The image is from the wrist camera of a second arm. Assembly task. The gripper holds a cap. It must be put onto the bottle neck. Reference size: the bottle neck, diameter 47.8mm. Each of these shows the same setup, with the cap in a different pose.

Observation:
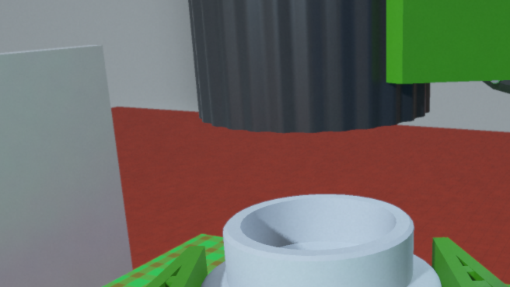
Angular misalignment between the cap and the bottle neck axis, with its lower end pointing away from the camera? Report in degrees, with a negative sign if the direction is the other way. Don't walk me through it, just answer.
0
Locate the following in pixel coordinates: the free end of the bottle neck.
(318, 220)
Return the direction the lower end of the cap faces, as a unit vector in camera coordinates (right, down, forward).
[0.03, 0.95, 0.33]

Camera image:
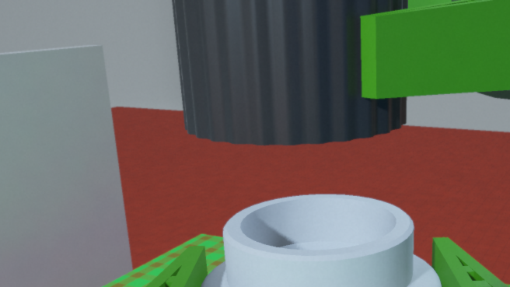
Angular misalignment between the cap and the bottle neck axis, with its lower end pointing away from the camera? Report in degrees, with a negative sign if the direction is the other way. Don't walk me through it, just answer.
0
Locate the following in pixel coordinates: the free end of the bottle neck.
(318, 220)
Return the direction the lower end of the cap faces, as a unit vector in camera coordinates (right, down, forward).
[0.02, 0.94, 0.33]

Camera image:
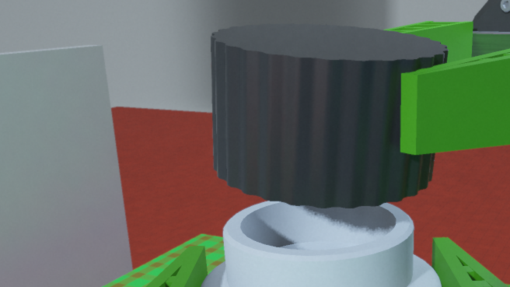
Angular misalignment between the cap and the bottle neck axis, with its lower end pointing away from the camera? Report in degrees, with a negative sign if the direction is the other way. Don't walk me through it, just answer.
+5
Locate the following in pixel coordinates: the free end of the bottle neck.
(318, 220)
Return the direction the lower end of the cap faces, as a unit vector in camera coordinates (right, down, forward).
[-0.05, 0.91, 0.40]

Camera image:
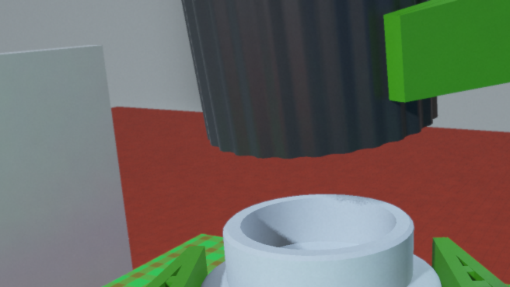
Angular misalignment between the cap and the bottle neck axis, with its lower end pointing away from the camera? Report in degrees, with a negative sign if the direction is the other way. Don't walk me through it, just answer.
+5
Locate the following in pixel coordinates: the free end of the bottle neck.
(318, 220)
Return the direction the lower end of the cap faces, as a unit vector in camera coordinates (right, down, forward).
[0.10, 0.91, 0.40]

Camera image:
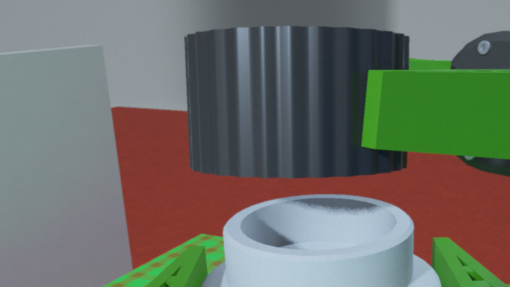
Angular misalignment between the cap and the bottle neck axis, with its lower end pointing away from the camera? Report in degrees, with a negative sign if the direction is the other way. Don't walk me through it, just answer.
-9
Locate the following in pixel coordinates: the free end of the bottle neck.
(318, 220)
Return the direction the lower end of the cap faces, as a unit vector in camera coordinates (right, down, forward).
[0.00, 0.98, 0.18]

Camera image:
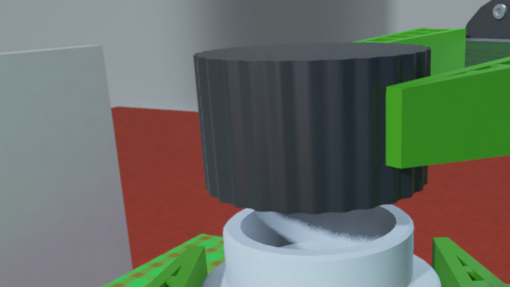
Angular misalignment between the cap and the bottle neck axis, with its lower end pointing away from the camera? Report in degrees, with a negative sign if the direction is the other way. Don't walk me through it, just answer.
0
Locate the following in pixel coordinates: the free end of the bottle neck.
(318, 220)
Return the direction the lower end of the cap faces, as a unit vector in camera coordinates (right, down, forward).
[0.02, 0.94, 0.33]

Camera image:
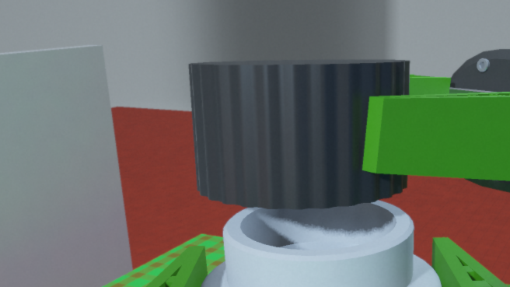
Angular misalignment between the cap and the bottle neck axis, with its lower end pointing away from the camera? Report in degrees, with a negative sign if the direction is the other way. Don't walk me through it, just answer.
-4
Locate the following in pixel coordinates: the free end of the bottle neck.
(318, 220)
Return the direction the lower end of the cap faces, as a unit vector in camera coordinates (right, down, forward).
[0.01, 0.96, 0.26]

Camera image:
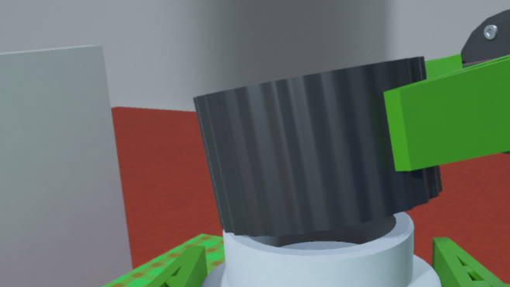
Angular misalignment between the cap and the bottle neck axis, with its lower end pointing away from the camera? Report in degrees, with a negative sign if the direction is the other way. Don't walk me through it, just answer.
-7
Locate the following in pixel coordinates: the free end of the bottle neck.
(318, 220)
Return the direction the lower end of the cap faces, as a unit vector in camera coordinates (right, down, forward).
[0.17, 0.96, 0.20]
